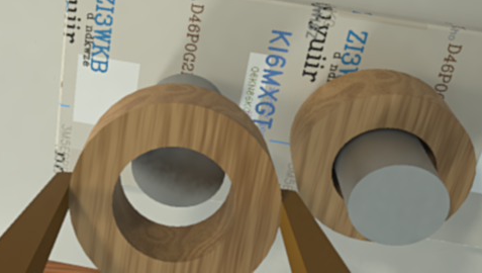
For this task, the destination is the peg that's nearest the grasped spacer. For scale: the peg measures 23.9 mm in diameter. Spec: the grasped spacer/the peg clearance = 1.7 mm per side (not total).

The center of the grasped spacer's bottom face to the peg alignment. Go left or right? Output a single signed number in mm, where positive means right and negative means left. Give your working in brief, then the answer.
Leading end at (175,174), peg at (177,168)
Gap along the axis ≈ 4.5 mm
Pushed straight on, it lands at (177,164)
Its miss has a component of 1.3 px left
Scale that way ≈ 3.98 px/mm
Offset = 1.3 / 3.98 = 0.3 mm
Answer: +0.3

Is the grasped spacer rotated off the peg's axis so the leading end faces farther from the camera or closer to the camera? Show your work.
If it were straight, the grasped spacer would be seen about 35° from end-on
It's seen about 24° from end-on
Its back end leans 35 - 24 = 11° closer to the camera, so its leading end points farther from the camera
Answer: farther

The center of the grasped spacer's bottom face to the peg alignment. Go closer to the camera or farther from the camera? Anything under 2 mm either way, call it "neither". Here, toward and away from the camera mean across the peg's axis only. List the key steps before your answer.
Leading end at (175,174), peg at (177,168)
Gap along the axis ≈ 4.5 mm
Pushed straight on, it lands at (177,164)
Its miss has a component of 3.5 px closer to the camera
Scale that way ≈ 3.37 px/mm
Offset = 3.5 / 3.37 = 1.0 mm
Answer: neither

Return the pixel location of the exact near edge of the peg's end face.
(183,127)

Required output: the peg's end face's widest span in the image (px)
95

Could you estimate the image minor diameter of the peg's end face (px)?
80

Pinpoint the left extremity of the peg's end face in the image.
(131,161)

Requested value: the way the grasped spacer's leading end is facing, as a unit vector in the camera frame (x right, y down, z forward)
[0.07, -0.18, 0.98]
